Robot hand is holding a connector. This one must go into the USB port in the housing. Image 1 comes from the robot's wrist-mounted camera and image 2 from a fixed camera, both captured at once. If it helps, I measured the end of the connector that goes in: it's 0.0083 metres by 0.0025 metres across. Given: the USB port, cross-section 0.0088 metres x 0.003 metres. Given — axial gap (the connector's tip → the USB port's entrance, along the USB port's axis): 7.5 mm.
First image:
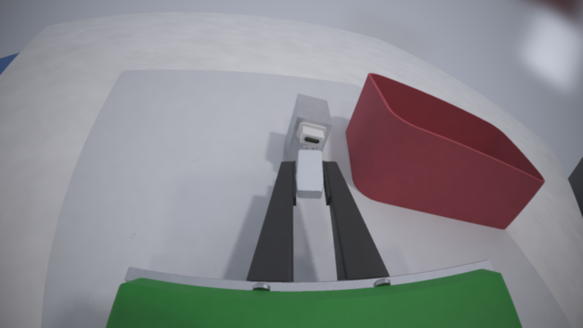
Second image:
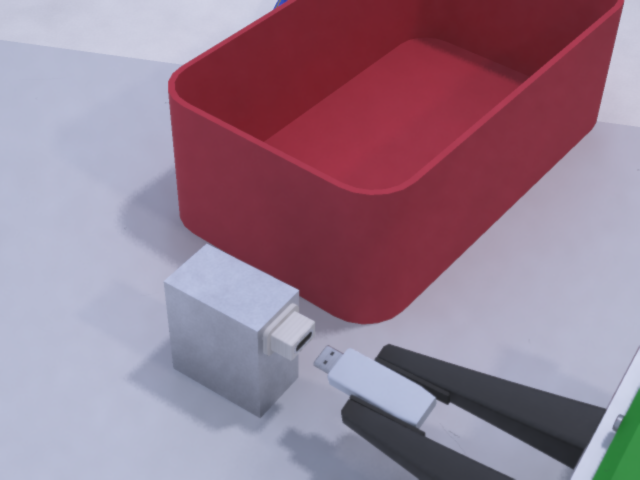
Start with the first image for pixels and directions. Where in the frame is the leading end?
x=309, y=147

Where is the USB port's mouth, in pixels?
x=312, y=140

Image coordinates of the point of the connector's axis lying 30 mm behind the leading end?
x=309, y=181

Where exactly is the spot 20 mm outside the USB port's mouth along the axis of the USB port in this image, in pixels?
x=313, y=160

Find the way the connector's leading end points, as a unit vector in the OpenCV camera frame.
[0.06, -0.59, 0.81]

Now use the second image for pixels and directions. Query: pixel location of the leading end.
x=320, y=355

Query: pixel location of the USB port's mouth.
x=303, y=341

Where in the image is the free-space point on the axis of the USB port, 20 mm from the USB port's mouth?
x=357, y=369

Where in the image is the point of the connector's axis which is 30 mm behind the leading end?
x=401, y=400

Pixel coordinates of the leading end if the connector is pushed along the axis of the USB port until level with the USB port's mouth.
x=300, y=344

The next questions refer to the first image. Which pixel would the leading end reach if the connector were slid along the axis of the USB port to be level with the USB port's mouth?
x=309, y=140

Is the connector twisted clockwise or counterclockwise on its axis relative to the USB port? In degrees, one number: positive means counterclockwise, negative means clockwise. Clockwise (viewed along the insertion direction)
14

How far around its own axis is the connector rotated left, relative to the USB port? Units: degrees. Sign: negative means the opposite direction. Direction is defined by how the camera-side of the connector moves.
14

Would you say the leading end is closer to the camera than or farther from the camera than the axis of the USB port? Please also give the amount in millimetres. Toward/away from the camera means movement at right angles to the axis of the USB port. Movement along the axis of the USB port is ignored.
closer, 0.4 mm
